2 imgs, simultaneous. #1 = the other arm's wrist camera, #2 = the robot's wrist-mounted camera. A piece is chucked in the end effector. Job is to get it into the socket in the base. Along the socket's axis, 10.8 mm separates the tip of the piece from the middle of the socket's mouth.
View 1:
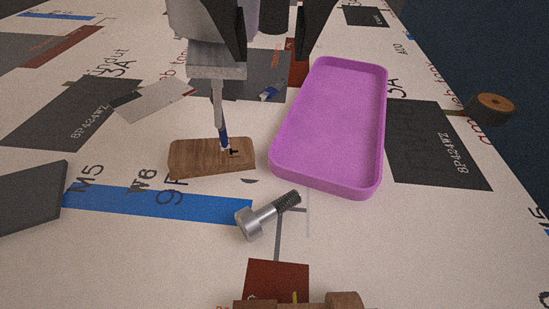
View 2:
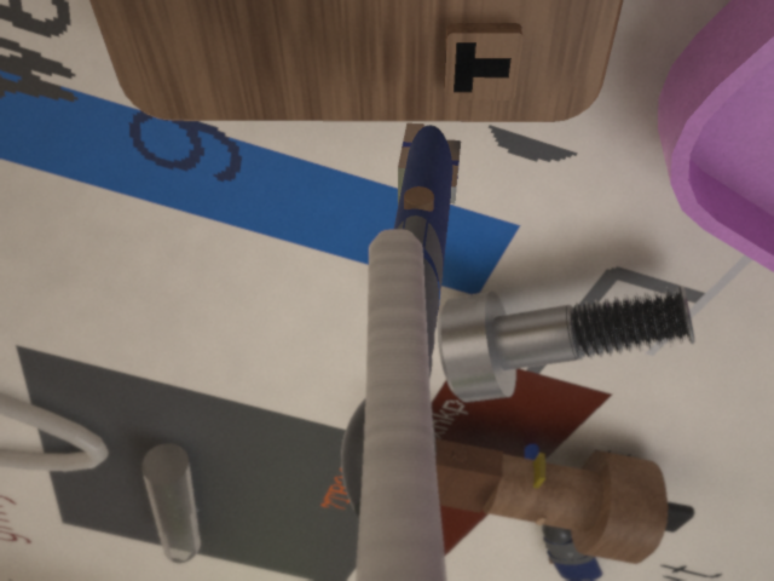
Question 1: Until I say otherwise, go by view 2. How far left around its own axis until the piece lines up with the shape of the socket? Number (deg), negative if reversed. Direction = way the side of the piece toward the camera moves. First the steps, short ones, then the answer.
Across its tip, its midline runs from (406, 145) to (460, 148)
Matched to the socket, that would run from (406, 145) to (460, 148)
So it's rolled about 0°
So: 0
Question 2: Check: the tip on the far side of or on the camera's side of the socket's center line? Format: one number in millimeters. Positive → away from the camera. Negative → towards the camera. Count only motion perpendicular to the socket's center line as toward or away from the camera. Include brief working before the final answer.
View 2: tip at (433, 146), socket at (482, 68)
View 1: tip at (225, 147), socket at (233, 151)
Let g be the gap along the axis, d the offset away from view 2's camera, and s the offset to the right in view 2
s ≈ -7.2 mm
In view 2 it looks 9.1 mm out along the axis: 0.51 g + 0.86 d + 0.06 s = 9.1
In view 1 it looks 3.3 mm out along the axis: 0.69 g - 0.72 d + 0.12 s = 3.3
Solving: g = 10.9 mm, d = 4.6 mm
So: 4.6
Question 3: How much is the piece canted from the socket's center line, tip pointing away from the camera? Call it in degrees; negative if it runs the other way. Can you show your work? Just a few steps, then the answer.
Tip at (433, 146)
10 mm back along its center line: (426, 192)
If it were straight, that would be at (434, 194)
The difference has a component of 2.6 px towards the camera
At about 6.16 px/mm, that's 2.6 / 6.16 = 0.4 mm
Its rear end leans asin(0.4 / 10) = 2° that way, so its tip points away from the camera
So: 2
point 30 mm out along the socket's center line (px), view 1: (233, 124)
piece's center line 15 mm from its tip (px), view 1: (222, 133)
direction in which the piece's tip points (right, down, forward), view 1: [-0.01, 0.69, 0.72]
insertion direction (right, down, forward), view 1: [-0.11, 0.68, 0.73]
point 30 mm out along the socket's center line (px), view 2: (497, 211)
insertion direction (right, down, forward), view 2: [0.04, -0.75, 0.66]
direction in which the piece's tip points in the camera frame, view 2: [0.13, -0.72, 0.68]
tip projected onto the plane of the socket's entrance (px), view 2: (433, 101)
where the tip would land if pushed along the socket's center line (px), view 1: (226, 156)
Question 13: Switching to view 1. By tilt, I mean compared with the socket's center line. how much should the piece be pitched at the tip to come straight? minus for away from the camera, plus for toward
-2°
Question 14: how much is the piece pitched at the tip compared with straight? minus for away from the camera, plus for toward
+2°
